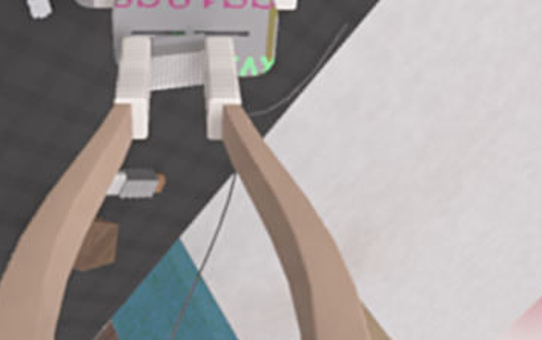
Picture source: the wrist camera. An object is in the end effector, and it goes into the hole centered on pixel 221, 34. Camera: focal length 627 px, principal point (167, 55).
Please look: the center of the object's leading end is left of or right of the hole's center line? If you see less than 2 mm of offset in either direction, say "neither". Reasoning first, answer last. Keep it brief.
Tip at (178, 37), hole at (221, 34)
Gap along the axis ≈ 2.3 mm
Pushed straight in, it lands at (179, 33)
Its miss has a component of 42.4 px left
Scale that way ≈ 3.19 px/mm
Offset = 42.4 / 3.19 = 13.3 mm
Final answer: Left
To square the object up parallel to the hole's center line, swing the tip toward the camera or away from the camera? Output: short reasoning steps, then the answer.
Tip at (178, 37)
20 mm back along its center line: (177, 75)
If it were straight, that would be at (178, 70)
The difference has a component of 4.6 px away from the camera
At about 3.01 px/mm, that's 4.6 / 3.01 = 1.5 mm
Its rear end leans asin(1.5 / 20) = 4° that way, so its tip points toward the camera
Final answer: Away
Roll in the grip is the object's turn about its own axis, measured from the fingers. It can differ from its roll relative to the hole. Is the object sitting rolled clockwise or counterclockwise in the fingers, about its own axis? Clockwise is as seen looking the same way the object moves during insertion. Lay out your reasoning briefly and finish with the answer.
Across its tip, its midline runs from (153, 40) to (204, 34)
Square in the fingers, that would run from (153, 36) to (204, 37)
So it's rolled about 9° counterclockwise
Final answer: Counterclockwise
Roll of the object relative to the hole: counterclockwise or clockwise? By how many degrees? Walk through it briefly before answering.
Across its tip, its midline runs from (153, 40) to (204, 34)
Matched to the hole, that would run from (153, 36) to (204, 37)
So it's rolled about 9° counterclockwise
Final answer: Counterclockwise, 9 deg
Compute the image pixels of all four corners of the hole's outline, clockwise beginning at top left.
(194, 31), (248, 31), (248, 37), (194, 36)
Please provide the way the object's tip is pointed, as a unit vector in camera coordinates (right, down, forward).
[0.04, -0.56, 0.82]
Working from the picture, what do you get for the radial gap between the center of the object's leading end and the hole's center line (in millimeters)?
13.3 mm
